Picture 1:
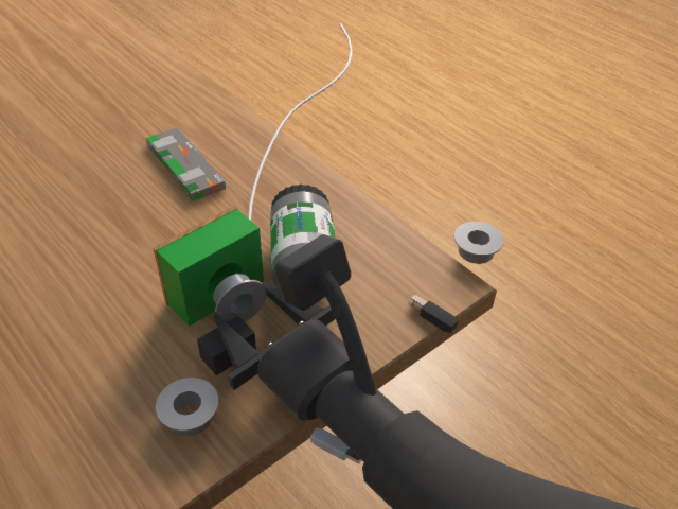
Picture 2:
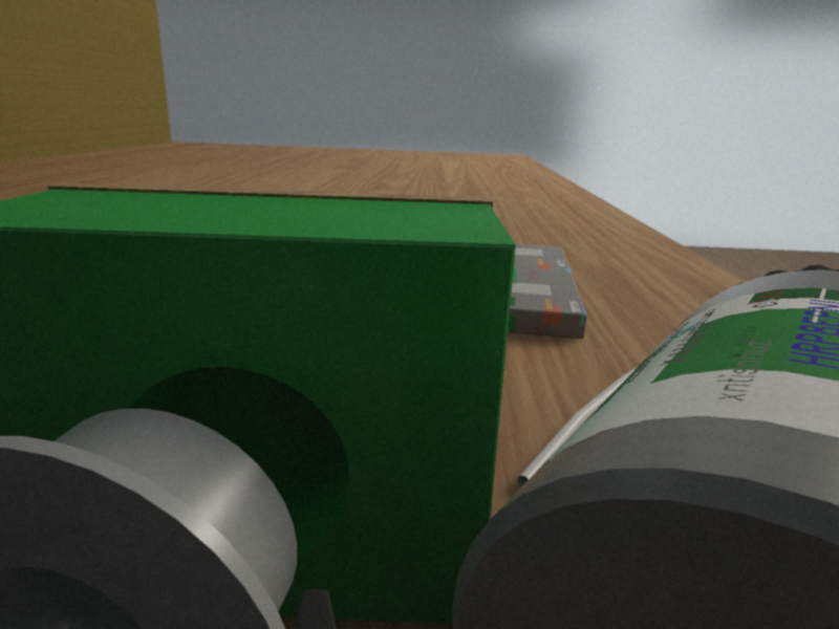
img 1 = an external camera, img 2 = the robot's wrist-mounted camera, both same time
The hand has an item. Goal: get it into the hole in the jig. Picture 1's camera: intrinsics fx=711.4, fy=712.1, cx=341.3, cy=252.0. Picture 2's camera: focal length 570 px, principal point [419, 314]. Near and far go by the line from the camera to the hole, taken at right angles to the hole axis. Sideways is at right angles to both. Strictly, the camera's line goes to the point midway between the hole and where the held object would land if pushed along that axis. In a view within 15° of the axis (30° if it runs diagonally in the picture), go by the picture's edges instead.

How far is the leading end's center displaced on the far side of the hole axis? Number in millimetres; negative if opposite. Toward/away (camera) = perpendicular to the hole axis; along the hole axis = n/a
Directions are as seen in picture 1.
-3.7

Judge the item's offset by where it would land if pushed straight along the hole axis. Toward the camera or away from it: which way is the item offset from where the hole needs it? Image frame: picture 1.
Toward

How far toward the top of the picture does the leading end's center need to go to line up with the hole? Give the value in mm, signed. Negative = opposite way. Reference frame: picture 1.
2.4

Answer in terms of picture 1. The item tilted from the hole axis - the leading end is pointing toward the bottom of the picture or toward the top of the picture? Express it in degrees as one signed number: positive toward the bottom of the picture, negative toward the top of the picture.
-7.9

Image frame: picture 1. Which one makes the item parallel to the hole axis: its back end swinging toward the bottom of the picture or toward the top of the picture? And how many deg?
Up, 7.9°

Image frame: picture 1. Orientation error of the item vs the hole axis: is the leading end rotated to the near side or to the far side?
Far side

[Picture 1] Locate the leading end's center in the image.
[232, 290]

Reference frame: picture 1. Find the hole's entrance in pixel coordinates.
[225, 280]

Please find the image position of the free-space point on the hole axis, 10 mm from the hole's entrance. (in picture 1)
[231, 286]

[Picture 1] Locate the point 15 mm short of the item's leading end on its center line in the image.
[239, 300]

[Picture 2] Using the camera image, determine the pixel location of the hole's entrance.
[232, 473]

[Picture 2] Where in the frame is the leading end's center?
[167, 529]

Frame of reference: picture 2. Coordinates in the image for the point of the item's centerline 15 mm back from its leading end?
[93, 616]

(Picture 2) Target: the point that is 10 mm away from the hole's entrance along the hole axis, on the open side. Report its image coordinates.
[212, 512]

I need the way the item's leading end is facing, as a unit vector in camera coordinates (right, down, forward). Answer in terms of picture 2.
[0.16, -0.33, 0.93]

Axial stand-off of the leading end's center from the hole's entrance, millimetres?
16.4 mm

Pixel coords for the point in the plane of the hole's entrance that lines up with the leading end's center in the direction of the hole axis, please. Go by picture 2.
[209, 460]

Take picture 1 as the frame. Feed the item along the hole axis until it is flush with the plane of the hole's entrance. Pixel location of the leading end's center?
[221, 280]
